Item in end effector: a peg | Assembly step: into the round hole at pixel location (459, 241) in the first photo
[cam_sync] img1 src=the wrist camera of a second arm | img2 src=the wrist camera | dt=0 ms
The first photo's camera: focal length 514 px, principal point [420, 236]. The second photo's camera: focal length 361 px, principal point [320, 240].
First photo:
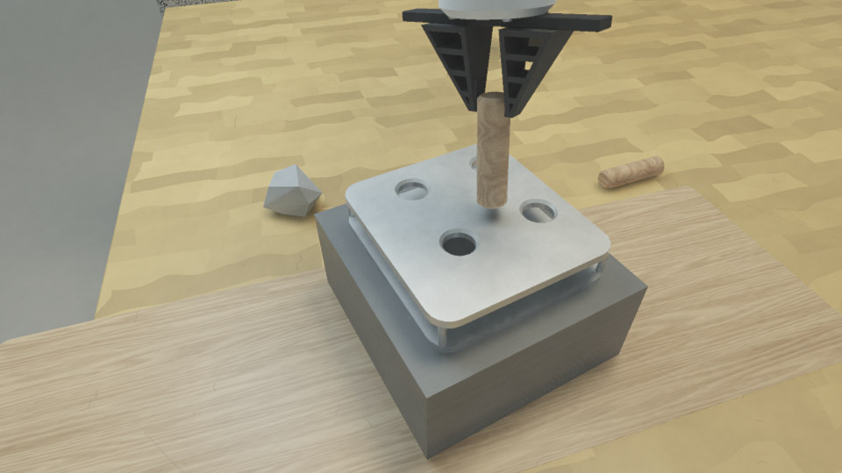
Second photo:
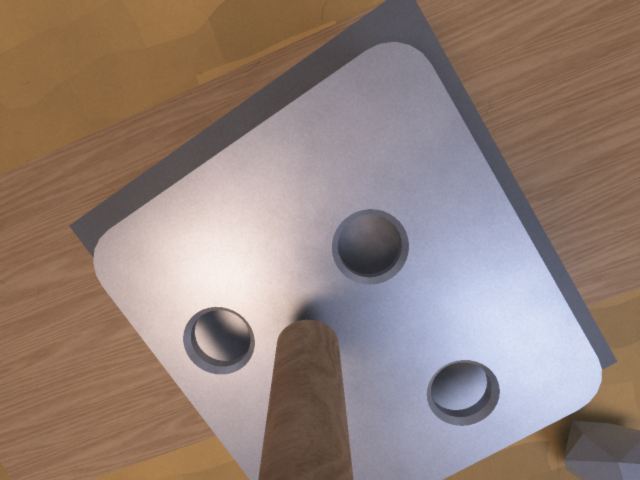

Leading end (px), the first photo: [491, 203]
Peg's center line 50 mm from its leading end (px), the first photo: [493, 130]
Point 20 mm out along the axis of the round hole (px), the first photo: [460, 217]
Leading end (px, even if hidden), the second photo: [308, 341]
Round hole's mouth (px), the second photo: [370, 247]
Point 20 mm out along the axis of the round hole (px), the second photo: [377, 261]
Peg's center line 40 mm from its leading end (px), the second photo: [306, 455]
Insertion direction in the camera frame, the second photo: [0.03, -0.17, 0.98]
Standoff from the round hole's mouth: 8.0 mm
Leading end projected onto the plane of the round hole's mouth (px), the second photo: [309, 331]
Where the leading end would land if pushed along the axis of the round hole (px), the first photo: [490, 212]

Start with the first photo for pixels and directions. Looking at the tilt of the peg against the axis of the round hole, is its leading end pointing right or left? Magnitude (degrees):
Right, 4 degrees

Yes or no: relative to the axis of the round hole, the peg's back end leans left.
Yes

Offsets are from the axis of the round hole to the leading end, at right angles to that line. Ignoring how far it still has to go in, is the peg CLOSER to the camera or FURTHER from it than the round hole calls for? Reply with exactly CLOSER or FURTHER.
FURTHER

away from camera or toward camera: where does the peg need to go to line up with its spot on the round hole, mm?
toward camera, 31.2 mm

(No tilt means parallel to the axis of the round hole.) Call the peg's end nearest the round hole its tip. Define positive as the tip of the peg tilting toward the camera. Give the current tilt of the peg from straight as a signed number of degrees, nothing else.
13

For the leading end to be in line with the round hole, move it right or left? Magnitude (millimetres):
Left, 18.8 mm

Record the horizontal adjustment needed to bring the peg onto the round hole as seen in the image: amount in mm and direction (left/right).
18.8 mm left

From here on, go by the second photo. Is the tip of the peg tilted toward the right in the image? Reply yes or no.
no

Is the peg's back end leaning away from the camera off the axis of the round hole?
Yes
